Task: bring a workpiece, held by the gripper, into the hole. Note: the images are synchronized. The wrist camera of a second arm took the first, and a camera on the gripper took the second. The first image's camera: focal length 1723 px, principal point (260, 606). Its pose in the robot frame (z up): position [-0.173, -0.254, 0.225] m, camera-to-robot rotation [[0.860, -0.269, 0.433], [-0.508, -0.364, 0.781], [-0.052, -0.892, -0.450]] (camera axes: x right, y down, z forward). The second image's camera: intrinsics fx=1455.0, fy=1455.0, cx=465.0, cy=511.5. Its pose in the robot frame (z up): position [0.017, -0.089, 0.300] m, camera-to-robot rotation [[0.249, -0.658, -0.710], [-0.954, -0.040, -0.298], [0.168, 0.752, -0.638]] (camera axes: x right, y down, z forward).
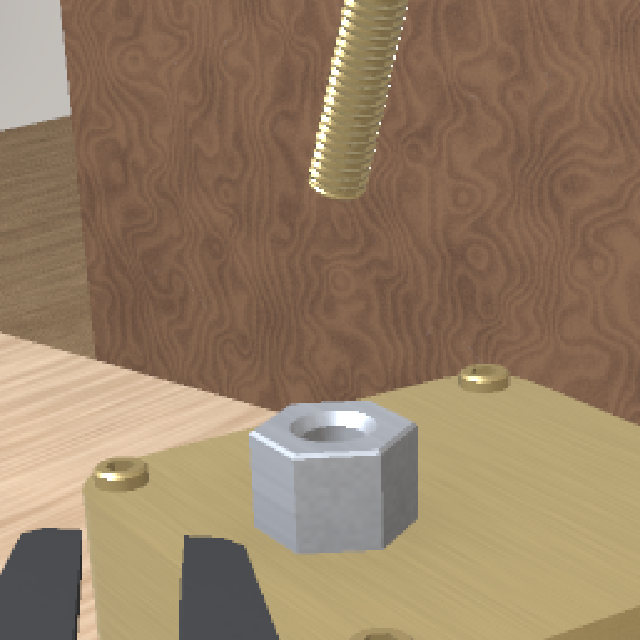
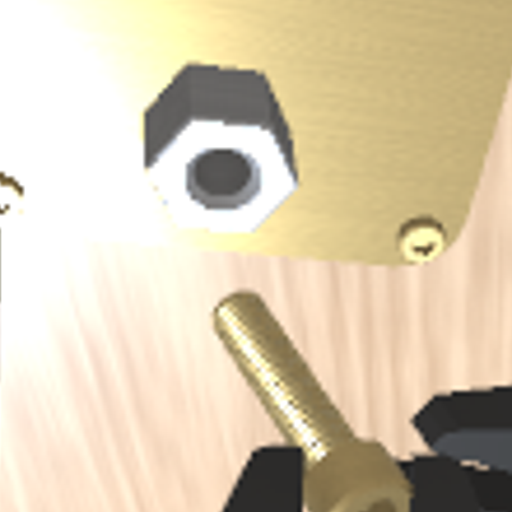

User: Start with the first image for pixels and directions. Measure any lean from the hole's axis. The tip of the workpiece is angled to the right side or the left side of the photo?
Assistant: It is angled to the left side.
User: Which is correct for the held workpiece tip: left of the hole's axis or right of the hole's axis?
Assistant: Right
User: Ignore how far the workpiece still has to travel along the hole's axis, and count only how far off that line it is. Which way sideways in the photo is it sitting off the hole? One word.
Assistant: right
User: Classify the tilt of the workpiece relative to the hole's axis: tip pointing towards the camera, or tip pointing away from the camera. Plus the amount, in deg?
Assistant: Away, 16 degrees
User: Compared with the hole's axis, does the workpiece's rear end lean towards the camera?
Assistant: Yes
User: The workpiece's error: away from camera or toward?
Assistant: Away from the camera.
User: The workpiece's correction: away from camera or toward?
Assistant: Toward the camera.
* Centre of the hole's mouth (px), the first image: (333, 426)
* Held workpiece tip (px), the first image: (336, 185)
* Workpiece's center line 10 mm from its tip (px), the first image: (356, 91)
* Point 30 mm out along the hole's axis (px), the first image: (322, 134)
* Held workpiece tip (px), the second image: (236, 312)
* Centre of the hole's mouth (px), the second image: (223, 179)
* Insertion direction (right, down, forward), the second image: [-0.17, -0.75, 0.64]
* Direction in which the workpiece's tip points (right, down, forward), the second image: [-0.49, -0.69, 0.53]
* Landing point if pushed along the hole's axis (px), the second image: (221, 167)
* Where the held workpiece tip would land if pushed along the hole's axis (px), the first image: (344, 421)
